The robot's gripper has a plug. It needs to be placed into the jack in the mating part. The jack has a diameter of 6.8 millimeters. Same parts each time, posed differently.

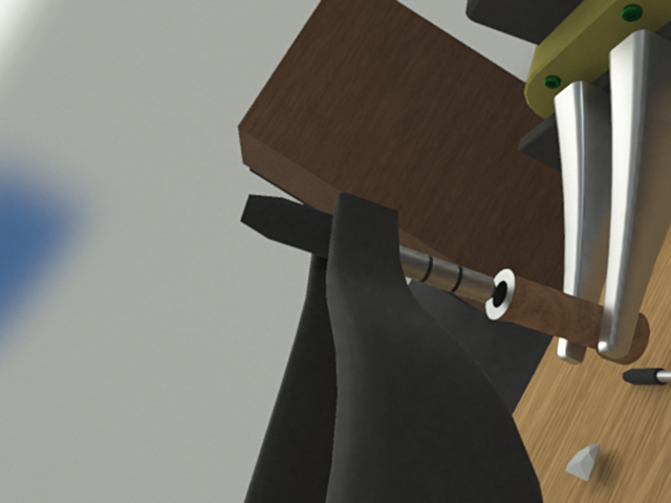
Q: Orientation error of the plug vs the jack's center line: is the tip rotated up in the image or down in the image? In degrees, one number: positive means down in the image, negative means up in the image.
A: 0

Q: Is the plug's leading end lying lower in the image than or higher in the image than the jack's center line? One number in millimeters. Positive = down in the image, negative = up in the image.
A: 0.0

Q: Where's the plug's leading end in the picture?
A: (490, 291)

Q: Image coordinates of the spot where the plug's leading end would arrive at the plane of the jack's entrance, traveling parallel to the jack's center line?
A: (499, 294)

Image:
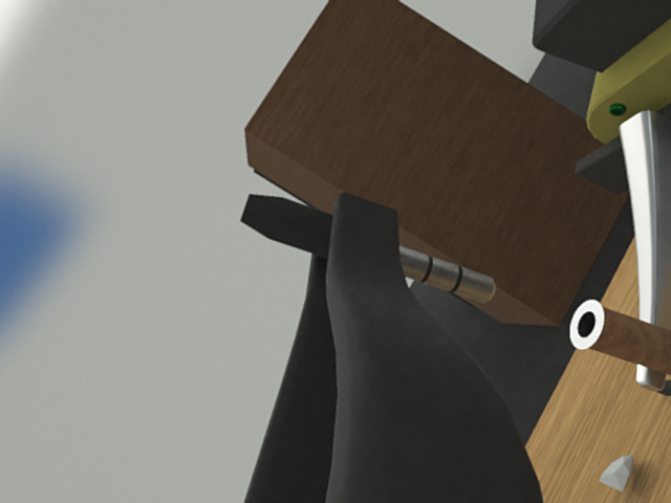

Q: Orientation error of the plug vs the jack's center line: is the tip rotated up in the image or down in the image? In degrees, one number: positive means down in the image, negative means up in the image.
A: 0

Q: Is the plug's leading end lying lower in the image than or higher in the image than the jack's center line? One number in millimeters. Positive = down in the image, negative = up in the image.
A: -0.1

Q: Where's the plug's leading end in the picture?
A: (490, 291)

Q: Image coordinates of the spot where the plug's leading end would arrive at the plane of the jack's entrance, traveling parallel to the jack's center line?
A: (586, 323)

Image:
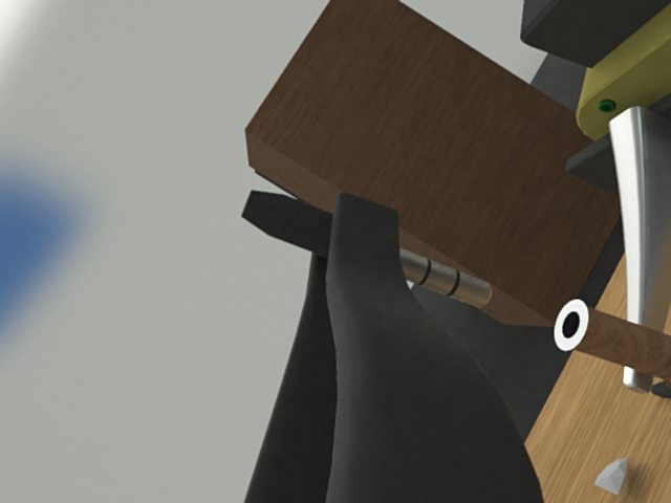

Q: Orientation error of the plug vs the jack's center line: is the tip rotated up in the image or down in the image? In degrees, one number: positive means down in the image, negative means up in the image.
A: 2

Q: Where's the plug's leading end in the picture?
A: (486, 296)

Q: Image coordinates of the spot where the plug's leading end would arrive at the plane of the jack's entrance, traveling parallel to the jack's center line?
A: (561, 321)

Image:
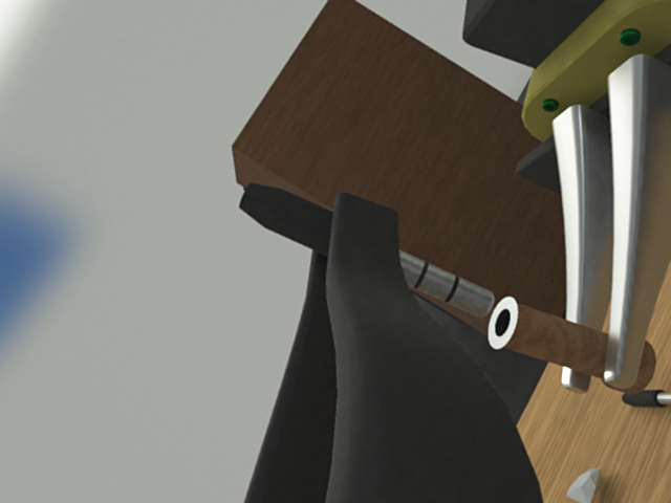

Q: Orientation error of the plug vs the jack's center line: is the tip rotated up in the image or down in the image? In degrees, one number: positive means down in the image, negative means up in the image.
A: 6

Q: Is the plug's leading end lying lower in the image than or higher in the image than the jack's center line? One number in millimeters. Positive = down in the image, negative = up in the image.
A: -2.5

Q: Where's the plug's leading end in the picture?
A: (489, 306)

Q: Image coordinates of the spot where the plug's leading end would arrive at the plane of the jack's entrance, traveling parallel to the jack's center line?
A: (511, 313)

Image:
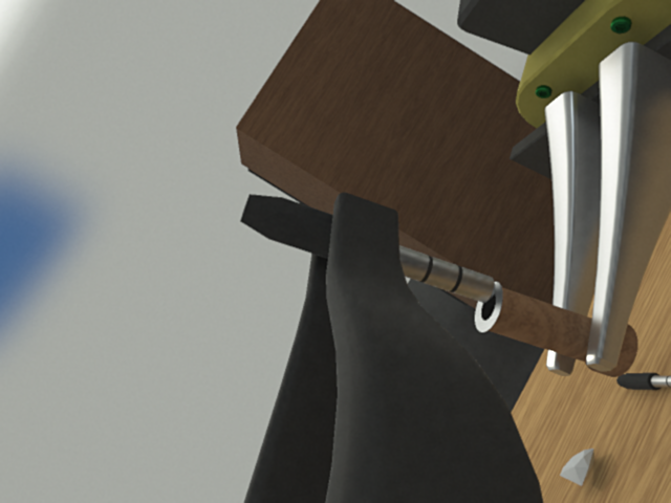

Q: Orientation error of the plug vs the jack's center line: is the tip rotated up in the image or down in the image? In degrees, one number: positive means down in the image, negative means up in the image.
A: 0

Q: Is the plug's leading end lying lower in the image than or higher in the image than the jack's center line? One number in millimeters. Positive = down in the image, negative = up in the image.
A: -3.6

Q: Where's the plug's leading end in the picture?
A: (490, 291)

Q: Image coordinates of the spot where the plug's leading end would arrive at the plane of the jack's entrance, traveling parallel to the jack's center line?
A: (494, 292)

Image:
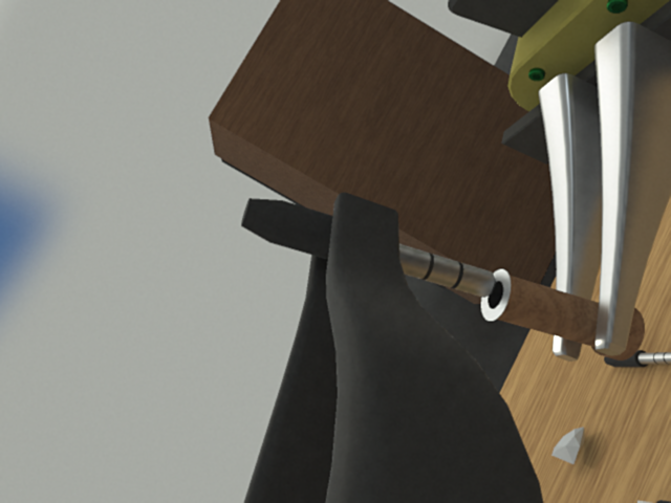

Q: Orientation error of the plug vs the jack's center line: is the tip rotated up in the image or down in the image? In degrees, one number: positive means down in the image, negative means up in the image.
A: 0

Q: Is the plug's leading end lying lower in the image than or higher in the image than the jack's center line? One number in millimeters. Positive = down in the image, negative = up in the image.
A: -1.8

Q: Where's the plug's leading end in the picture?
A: (490, 285)

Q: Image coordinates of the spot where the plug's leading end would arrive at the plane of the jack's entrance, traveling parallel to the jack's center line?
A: (491, 286)

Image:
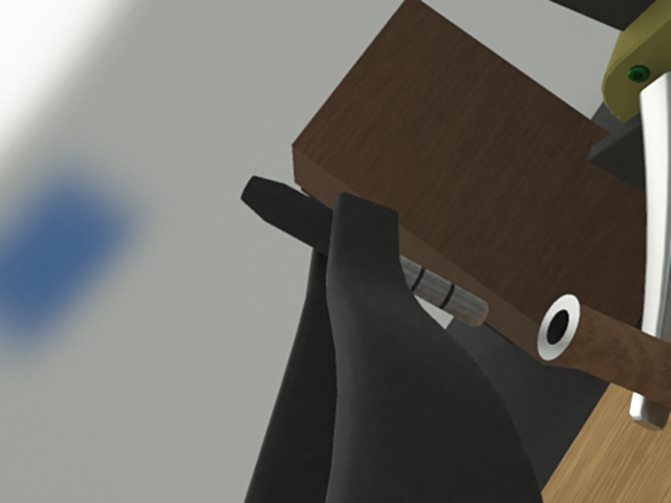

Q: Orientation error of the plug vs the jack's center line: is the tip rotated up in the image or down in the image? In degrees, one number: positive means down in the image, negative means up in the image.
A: 5

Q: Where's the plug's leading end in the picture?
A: (483, 316)

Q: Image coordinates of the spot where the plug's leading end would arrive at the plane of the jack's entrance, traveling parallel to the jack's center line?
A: (493, 320)

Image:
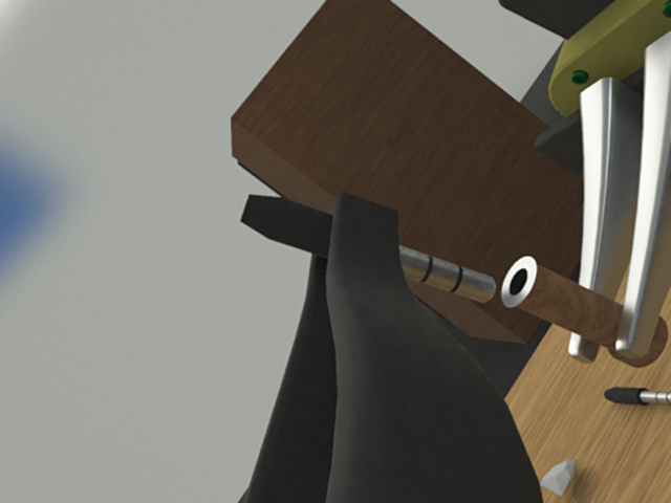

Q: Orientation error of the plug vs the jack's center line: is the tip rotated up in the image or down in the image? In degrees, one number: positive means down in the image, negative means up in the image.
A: -5

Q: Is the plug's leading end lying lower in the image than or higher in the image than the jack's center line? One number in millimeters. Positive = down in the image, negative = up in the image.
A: 4.6

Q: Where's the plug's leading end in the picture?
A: (490, 291)

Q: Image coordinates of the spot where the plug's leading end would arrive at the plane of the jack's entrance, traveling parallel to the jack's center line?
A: (498, 294)
